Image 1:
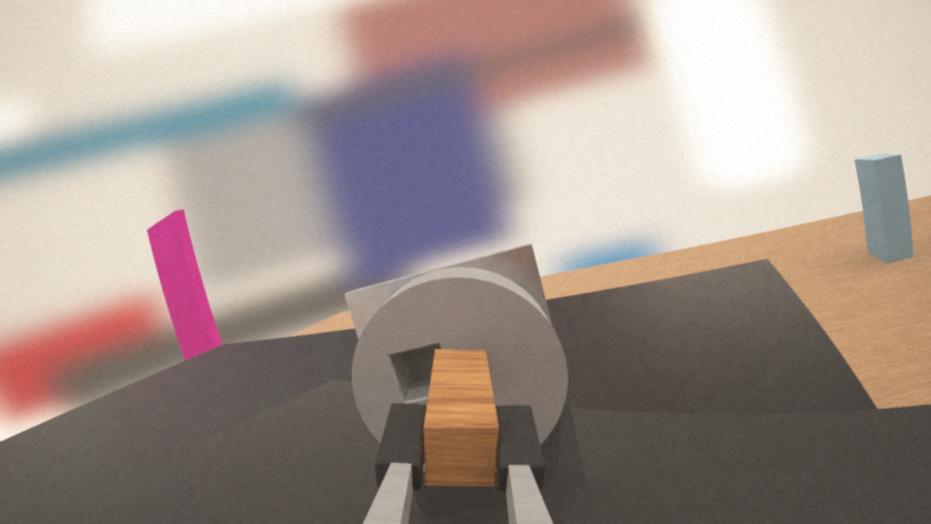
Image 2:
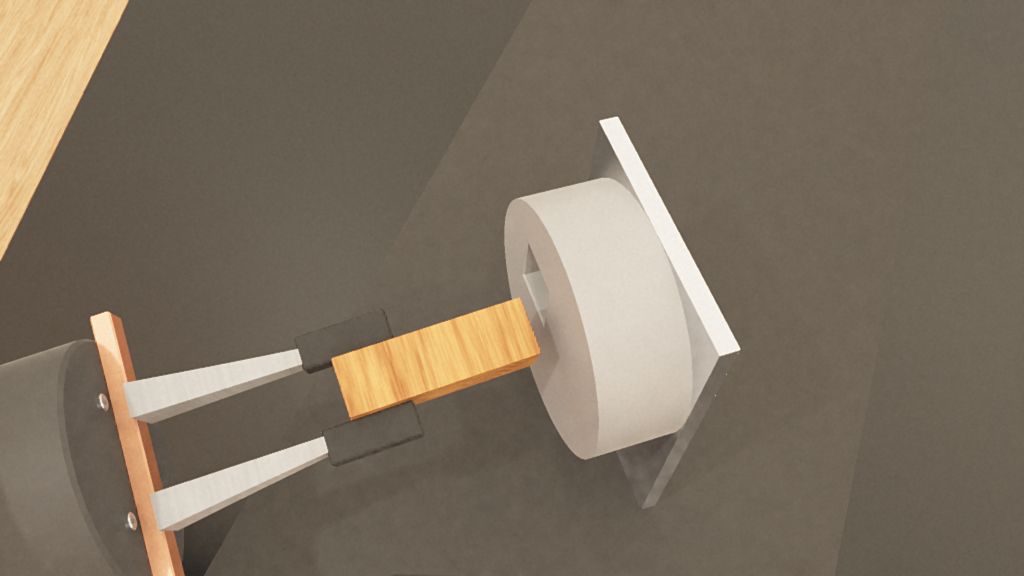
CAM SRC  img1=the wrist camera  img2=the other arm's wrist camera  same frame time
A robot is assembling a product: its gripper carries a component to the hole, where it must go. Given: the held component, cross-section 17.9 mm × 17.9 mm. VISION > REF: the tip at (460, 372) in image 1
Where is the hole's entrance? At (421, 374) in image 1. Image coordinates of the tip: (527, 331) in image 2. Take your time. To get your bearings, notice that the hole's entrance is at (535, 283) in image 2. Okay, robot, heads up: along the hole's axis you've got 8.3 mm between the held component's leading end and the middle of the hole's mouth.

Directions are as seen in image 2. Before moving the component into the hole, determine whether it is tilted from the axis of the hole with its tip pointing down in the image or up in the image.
up
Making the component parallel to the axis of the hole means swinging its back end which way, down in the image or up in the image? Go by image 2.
up
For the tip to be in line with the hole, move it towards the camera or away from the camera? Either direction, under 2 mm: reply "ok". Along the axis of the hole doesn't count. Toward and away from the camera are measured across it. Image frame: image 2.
away
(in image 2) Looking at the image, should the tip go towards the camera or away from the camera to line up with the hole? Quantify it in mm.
away, 7.6 mm
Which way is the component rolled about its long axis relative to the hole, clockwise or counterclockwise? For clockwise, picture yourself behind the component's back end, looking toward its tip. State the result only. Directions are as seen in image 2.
clockwise
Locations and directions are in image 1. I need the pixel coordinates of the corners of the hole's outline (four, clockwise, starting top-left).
(389, 355), (439, 344), (453, 391), (404, 402)
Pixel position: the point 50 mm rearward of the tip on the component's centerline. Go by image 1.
(460, 441)
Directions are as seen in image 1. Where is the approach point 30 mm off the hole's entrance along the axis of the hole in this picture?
(409, 406)
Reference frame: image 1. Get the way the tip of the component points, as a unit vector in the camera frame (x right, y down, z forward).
[0.00, -0.14, 0.99]
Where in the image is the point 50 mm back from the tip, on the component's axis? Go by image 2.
(369, 384)
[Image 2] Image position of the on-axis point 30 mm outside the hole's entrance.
(444, 307)
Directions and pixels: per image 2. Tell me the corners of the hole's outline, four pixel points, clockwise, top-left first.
(526, 239), (548, 292), (543, 325), (523, 274)
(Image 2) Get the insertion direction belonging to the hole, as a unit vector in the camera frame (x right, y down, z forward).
[0.95, -0.25, 0.21]
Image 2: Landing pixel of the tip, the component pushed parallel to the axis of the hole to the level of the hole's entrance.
(552, 324)
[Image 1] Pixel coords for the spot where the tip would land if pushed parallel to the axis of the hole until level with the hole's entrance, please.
(461, 364)
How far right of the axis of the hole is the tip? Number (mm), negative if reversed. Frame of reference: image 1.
13.9
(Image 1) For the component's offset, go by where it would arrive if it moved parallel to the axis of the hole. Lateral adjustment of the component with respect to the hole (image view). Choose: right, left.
Left
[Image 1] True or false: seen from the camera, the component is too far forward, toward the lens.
True
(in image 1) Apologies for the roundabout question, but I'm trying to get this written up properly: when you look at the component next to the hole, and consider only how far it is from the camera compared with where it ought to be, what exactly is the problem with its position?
It's too close to the camera
